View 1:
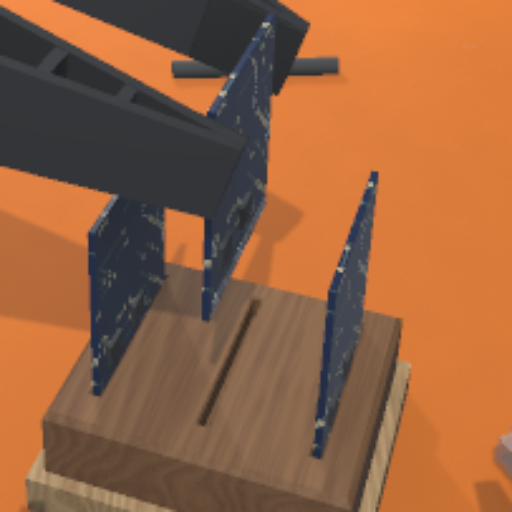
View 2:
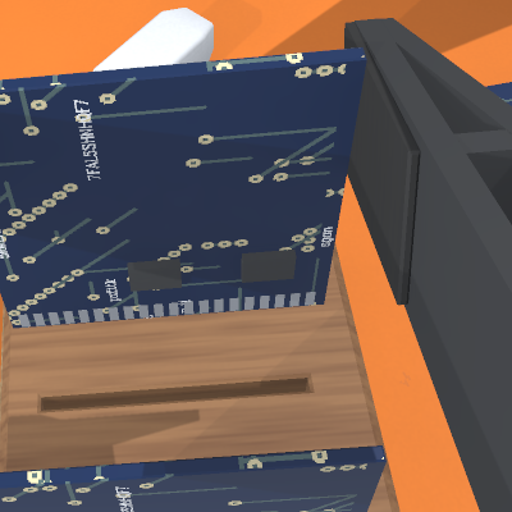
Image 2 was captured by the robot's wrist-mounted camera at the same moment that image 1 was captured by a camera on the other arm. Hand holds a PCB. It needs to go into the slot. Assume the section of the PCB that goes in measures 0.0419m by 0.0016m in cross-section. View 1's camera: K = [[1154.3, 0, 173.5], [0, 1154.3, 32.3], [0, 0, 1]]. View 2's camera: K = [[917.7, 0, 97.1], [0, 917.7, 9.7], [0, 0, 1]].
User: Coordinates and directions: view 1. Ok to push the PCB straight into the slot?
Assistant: Yes. It's lined up and straight, so slide it straight in.
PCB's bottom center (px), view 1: x=235, y=259
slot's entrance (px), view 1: x=232, y=357
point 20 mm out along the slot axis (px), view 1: x=235, y=289
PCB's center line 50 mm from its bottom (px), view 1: x=244, y=60
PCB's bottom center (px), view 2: x=167, y=311
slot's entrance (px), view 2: x=174, y=392
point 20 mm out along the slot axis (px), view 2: x=169, y=337
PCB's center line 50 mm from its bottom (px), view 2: x=145, y=74
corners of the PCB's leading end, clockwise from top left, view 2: x=15, y=317, x=319, y=293, x=322, y=305, x=14, y=329
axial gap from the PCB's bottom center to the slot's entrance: 29 mm
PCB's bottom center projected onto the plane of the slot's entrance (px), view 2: x=174, y=394
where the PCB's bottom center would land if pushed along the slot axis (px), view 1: x=231, y=357
